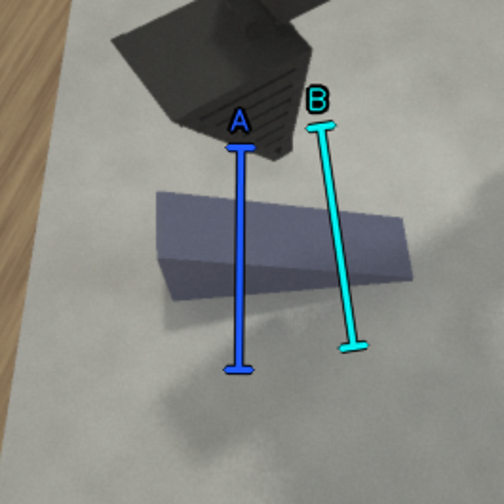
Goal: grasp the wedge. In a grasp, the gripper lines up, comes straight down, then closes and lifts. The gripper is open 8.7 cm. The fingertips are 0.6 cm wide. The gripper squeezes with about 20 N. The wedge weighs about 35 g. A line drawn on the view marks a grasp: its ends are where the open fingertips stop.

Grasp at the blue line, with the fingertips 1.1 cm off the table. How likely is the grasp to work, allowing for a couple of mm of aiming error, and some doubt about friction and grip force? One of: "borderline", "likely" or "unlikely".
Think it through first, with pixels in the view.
Open fingertips: (240, 147) and (238, 369)
Way in: clear.
The fingers overlap it by 1.5 cm from their tips.
Width at the pads: 2.4 cm
Once gripped, the pads press on it head-on.
Weight: about 35 g
Center of mass: (256, 248), 0.6 cm horizontally from the middle of where it's gripped
The pads can hold that.
Answer: likely
